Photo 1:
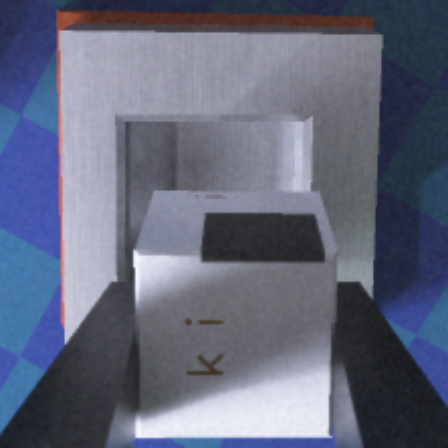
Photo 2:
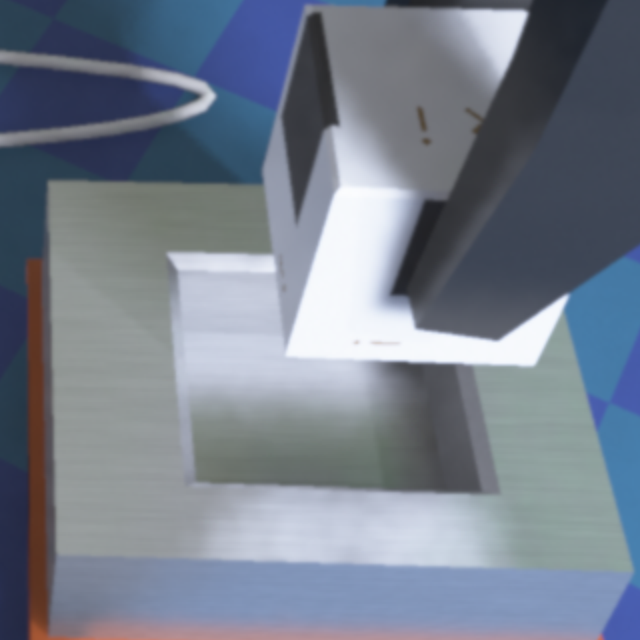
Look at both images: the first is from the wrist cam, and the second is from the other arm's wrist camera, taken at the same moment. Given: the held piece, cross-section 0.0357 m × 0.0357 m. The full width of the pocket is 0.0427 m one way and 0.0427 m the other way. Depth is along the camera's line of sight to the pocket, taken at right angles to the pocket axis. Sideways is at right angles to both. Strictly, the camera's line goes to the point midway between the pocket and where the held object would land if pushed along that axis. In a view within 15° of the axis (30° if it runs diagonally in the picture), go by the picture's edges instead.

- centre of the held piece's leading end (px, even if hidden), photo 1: (236, 268)
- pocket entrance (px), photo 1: (214, 210)
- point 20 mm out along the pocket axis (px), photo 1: (216, 236)
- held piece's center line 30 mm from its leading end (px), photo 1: (235, 329)
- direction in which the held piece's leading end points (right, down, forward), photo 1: [-0.03, -0.17, 0.98]
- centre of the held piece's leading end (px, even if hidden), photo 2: (391, 266)
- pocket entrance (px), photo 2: (323, 366)
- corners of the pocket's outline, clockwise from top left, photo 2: (179, 261), (439, 267), (485, 483), (197, 475)
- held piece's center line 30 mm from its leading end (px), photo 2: (439, 133)
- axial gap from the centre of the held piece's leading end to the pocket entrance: 19.1 mm
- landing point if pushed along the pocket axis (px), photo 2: (368, 345)
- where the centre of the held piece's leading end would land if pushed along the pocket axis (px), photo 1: (232, 241)
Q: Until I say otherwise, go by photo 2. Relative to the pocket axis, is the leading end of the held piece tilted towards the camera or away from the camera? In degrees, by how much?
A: away, 2°
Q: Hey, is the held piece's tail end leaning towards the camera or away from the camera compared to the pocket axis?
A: towards
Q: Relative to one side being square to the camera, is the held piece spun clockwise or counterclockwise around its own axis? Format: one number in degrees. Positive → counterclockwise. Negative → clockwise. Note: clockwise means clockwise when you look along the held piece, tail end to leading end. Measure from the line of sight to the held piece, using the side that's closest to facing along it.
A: 22
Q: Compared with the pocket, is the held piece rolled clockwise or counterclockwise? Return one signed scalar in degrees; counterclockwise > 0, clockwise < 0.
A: 0
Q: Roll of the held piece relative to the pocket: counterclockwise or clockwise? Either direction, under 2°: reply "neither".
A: neither
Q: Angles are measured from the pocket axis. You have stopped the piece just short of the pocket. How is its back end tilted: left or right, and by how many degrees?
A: Right, 2°
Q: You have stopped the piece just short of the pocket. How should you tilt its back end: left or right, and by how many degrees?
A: Left, 2°
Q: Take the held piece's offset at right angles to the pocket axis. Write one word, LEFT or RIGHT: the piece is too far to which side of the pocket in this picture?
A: RIGHT
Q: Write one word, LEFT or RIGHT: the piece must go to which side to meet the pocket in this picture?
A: LEFT
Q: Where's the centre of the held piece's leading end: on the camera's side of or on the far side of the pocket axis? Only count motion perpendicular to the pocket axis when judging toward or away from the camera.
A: far side
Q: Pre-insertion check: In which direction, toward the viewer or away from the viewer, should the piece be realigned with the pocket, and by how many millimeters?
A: Toward the viewer, 6.7 mm
